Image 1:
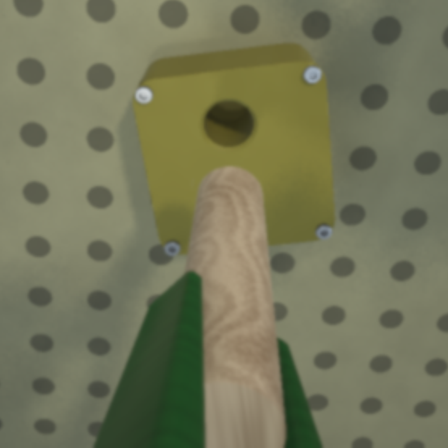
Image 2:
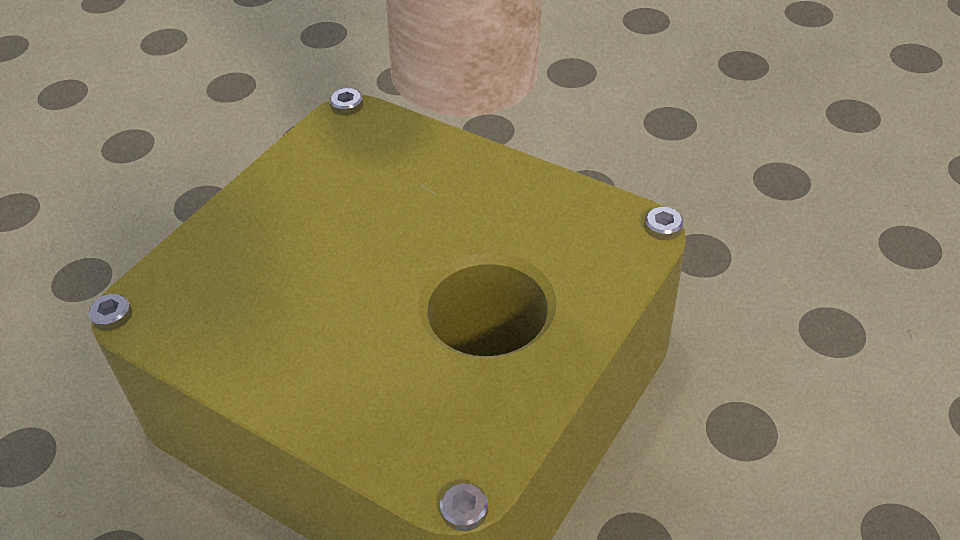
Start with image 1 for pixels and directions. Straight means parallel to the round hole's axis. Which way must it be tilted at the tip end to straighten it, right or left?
left
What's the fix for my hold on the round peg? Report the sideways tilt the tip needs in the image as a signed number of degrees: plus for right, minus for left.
-2°
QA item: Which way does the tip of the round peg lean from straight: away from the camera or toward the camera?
The tip leans 2° away from the camera.
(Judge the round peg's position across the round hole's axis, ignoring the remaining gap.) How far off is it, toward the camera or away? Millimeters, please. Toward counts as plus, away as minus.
-2 mm
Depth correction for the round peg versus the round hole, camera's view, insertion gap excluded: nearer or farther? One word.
nearer
